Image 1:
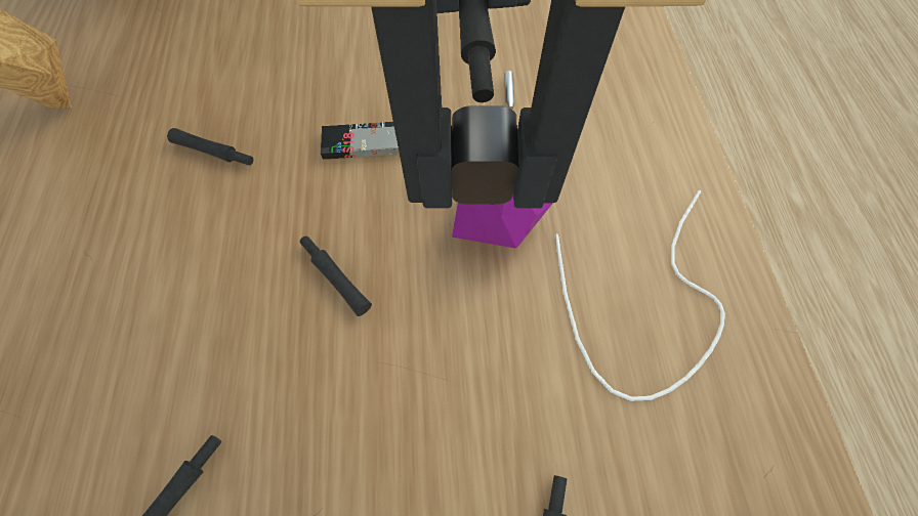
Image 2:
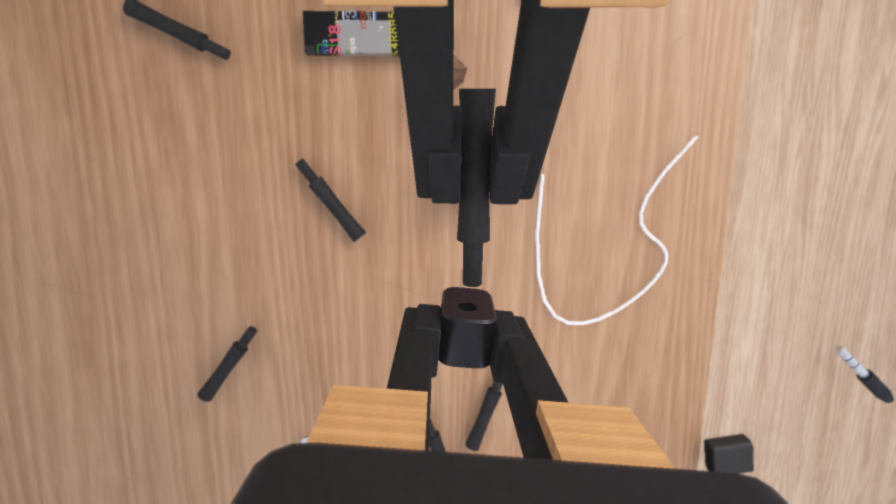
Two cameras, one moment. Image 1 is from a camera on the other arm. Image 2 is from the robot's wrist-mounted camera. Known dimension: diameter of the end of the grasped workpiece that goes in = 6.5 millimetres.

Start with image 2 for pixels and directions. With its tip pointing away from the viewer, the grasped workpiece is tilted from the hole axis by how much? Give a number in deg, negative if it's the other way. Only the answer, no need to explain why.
+0.5
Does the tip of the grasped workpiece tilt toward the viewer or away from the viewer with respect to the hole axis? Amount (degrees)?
Away, 0.5°
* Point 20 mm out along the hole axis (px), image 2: (473, 251)
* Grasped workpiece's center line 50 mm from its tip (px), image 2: (476, 128)
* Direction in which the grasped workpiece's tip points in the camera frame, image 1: [0.08, 0.95, -0.31]
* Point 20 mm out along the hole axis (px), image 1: (480, 68)
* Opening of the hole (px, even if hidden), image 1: (481, 125)
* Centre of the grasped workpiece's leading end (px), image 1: (483, 96)
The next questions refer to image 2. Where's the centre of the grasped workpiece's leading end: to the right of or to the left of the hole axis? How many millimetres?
Right, 1 mm
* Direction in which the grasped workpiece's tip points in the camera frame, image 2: [-0.01, 0.95, 0.32]
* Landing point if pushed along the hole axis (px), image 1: (483, 122)
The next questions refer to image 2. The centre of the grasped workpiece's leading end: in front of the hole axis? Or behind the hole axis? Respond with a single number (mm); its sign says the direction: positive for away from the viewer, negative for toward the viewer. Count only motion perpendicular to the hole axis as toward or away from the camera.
-1
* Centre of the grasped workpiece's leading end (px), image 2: (472, 283)
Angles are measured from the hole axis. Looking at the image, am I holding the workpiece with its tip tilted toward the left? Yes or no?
No
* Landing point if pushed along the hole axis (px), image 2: (469, 308)
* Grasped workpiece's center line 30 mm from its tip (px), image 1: (473, 16)
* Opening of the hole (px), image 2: (467, 306)
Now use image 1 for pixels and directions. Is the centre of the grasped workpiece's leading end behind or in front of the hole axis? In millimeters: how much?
In front, 1 mm
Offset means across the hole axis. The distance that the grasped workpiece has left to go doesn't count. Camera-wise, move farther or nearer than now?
Farther
